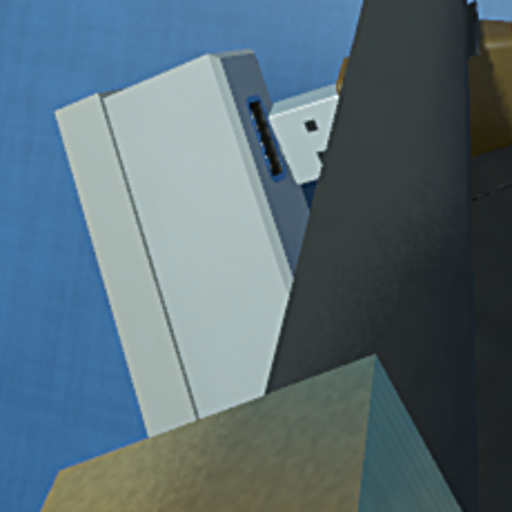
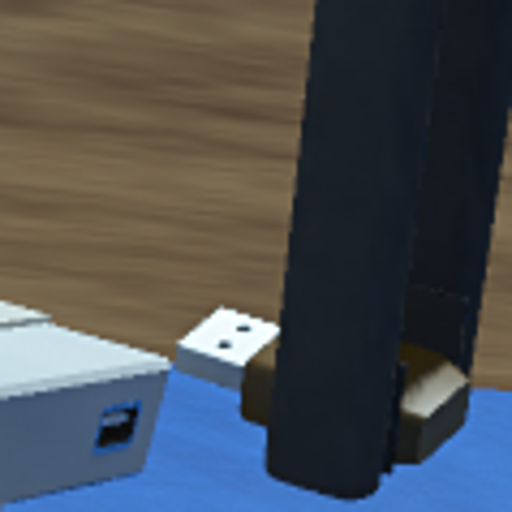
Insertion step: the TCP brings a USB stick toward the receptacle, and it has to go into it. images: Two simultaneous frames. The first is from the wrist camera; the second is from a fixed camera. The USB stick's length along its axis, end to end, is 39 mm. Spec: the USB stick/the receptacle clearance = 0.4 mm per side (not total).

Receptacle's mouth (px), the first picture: (265, 137)
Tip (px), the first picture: (285, 143)
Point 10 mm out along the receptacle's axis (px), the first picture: (318, 116)
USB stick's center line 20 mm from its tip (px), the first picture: (408, 105)
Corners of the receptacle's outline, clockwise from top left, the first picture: (247, 103), (259, 100), (283, 171), (272, 177)
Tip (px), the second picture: (197, 338)
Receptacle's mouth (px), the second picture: (117, 427)
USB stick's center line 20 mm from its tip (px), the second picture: (323, 381)
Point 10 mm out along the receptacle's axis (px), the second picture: (180, 446)
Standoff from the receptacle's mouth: 9.1 mm
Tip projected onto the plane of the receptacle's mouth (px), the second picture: (139, 322)
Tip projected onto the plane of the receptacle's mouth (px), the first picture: (232, 165)
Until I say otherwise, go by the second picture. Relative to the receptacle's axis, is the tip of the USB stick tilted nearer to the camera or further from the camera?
Further
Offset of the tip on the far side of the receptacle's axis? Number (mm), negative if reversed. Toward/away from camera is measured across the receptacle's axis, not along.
-4.7
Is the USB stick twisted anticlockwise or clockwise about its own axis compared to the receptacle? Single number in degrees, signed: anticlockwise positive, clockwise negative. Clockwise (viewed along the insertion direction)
24
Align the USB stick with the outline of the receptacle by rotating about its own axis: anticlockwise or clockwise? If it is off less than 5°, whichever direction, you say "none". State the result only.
Clockwise
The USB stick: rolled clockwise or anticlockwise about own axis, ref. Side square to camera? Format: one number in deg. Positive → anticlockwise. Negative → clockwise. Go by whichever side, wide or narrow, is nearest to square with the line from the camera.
35
